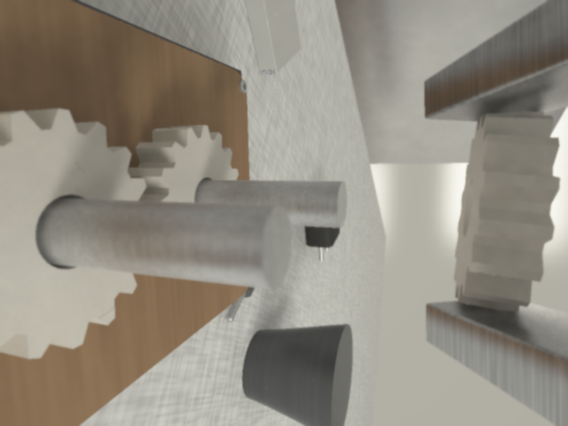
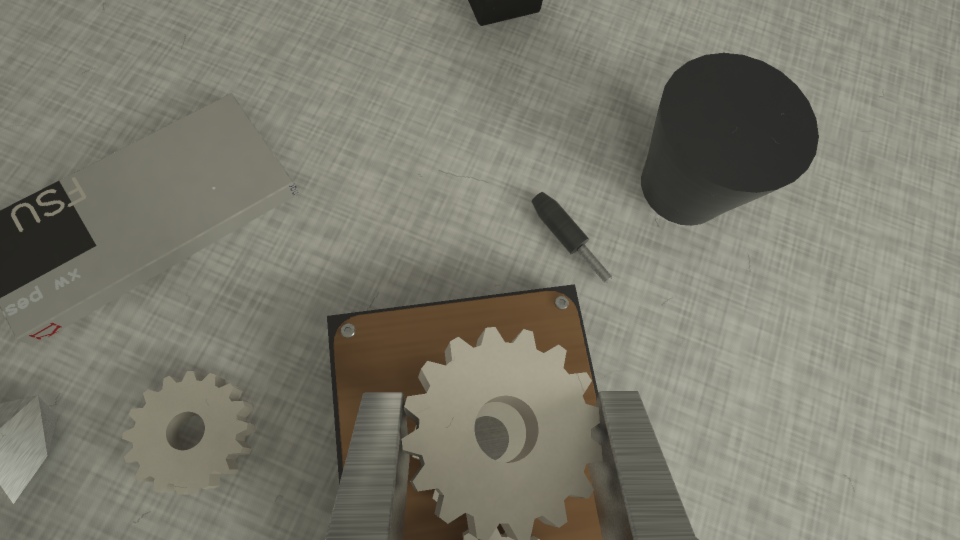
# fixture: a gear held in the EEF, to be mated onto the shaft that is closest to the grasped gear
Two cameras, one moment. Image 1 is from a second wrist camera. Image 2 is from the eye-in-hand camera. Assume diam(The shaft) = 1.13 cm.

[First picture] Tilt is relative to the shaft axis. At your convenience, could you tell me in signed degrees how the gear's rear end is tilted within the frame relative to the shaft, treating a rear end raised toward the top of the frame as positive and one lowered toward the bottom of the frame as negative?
-4.8°
